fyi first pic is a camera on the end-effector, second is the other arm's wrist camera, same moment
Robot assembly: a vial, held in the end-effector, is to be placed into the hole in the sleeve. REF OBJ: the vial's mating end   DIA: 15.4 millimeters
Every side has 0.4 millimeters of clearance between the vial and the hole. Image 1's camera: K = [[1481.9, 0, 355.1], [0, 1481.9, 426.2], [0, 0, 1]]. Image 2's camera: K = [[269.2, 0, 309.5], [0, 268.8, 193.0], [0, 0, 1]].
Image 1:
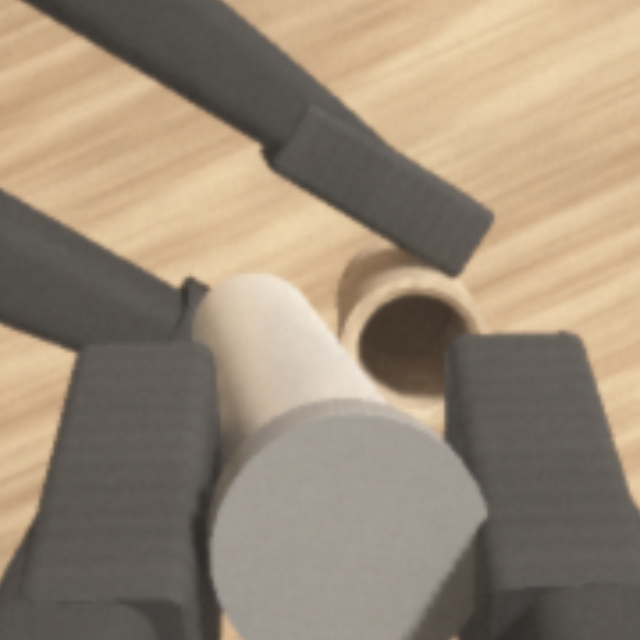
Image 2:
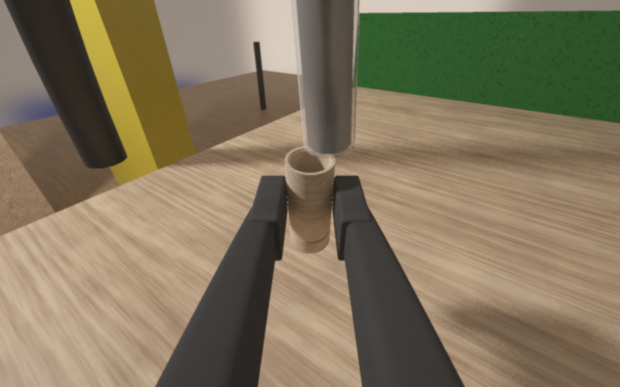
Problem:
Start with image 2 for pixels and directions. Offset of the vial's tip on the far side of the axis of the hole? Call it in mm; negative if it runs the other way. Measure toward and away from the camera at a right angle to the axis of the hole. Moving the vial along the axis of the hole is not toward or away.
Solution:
-21.0

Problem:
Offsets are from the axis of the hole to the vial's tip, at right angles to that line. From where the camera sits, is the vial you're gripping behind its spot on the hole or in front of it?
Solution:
In front

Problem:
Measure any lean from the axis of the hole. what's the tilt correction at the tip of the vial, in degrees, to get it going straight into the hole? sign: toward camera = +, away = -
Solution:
-5°

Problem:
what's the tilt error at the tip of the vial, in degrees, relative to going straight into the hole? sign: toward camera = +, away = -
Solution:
+5°

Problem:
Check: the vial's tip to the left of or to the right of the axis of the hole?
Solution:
Right

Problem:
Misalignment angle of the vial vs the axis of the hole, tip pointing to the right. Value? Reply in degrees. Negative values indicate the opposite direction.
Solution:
4

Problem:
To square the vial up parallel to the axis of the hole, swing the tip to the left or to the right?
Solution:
Left

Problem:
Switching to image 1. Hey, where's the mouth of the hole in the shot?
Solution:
[416, 353]

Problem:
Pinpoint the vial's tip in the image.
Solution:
[253, 334]

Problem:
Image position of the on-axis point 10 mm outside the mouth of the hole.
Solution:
[420, 367]

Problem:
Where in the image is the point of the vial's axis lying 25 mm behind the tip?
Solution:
[270, 371]

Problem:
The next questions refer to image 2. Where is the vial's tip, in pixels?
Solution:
[329, 147]

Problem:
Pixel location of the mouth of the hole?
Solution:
[309, 159]

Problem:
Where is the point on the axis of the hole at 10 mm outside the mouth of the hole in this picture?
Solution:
[309, 137]

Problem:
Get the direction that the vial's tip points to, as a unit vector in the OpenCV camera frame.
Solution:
[0.07, 0.81, 0.59]

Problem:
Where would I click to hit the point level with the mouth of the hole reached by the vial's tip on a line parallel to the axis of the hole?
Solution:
[326, 193]

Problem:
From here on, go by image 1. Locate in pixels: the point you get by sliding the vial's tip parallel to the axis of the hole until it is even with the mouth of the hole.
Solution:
[259, 310]
